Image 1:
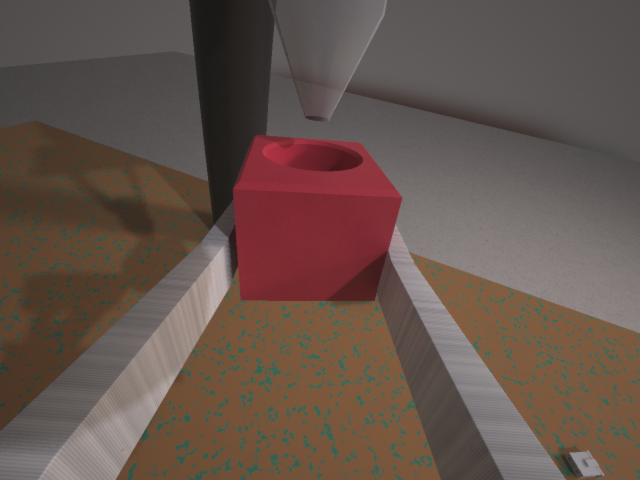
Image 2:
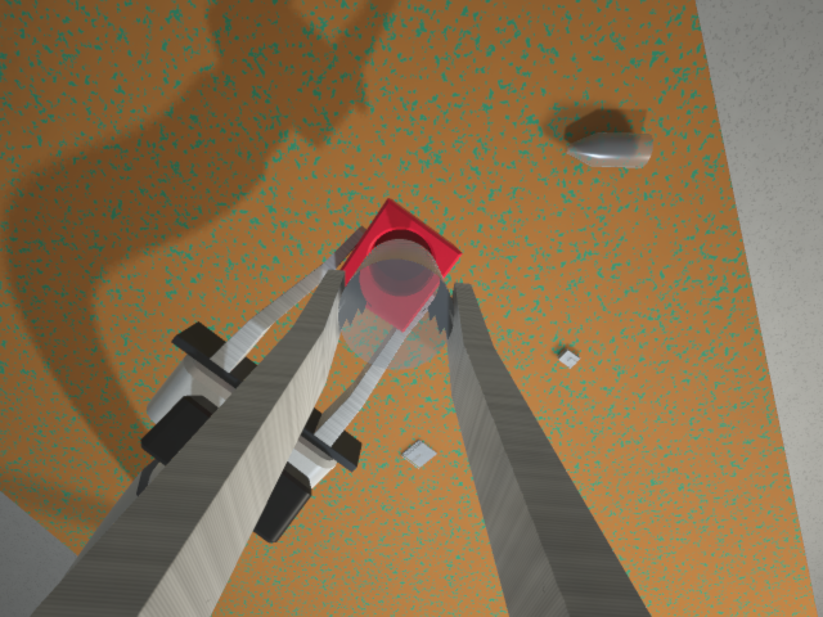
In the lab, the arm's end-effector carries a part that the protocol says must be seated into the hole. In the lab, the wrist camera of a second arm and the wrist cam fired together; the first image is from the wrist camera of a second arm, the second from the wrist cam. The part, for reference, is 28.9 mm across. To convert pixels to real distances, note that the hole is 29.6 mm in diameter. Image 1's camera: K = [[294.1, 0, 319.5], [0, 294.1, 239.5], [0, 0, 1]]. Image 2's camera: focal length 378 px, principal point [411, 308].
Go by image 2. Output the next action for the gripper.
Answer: It's lined up and straight, so slide it straight in.
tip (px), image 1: [317, 118]
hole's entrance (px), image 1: [313, 153]
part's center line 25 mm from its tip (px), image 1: [326, 13]
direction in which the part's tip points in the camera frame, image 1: [-0.10, 0.83, 0.54]
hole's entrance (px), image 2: [400, 262]
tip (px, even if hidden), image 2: [400, 266]
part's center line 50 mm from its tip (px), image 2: [398, 296]
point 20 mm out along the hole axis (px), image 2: [400, 270]
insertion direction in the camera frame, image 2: [-0.01, -0.28, 0.96]
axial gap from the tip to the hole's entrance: 10.5 mm
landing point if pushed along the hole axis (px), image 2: [401, 262]
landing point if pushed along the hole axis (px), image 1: [314, 153]
